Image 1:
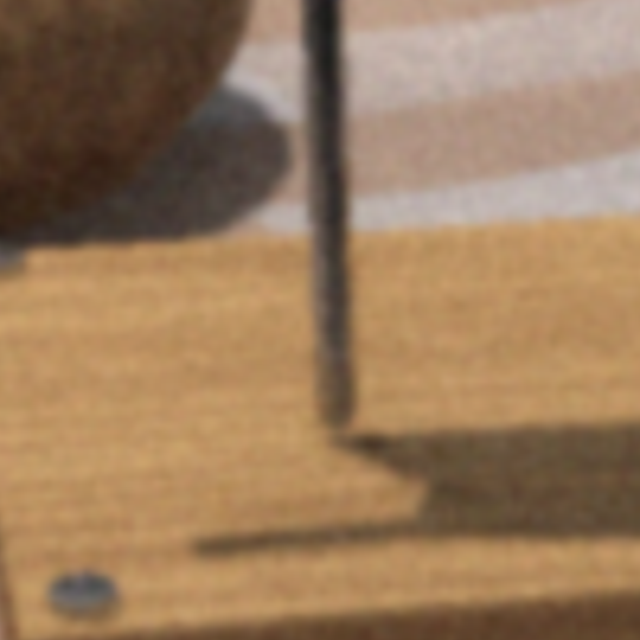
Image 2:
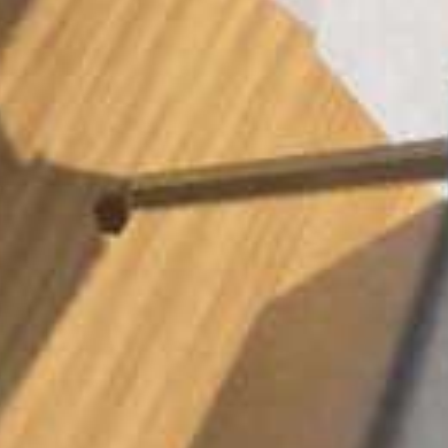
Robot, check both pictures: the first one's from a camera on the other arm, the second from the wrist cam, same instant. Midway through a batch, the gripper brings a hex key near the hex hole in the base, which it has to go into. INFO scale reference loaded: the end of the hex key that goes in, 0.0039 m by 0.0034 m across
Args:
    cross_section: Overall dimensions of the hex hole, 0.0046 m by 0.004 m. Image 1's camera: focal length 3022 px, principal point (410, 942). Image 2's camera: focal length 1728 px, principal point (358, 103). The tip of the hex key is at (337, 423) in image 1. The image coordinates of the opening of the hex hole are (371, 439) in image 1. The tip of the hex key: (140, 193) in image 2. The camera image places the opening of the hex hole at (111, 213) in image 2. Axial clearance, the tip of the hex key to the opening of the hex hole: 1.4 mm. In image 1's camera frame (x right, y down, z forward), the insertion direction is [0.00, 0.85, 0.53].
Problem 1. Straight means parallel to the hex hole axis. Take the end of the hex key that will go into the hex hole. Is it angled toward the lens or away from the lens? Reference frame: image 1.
Toward the lens
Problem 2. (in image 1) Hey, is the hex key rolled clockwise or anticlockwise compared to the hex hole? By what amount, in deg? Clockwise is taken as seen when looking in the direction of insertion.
2° anticlockwise
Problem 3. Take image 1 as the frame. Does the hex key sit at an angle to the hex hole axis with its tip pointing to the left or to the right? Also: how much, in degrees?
1° right
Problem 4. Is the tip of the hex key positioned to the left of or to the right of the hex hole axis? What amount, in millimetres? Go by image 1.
3 mm left
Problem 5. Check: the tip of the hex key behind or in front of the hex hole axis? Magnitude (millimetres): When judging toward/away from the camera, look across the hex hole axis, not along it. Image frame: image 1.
0 mm
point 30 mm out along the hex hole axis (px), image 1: (370, 107)
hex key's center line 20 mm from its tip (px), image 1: (329, 197)
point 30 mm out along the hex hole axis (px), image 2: (355, 151)
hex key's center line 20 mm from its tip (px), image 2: (315, 174)
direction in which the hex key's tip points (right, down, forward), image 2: [-0.83, 0.11, 0.55]
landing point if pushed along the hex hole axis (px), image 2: (130, 196)
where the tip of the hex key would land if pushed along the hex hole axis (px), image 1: (337, 438)
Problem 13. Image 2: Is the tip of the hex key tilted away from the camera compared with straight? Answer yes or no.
no
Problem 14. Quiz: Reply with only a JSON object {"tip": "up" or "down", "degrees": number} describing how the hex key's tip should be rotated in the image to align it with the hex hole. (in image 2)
{"tip": "down", "degrees": 6}
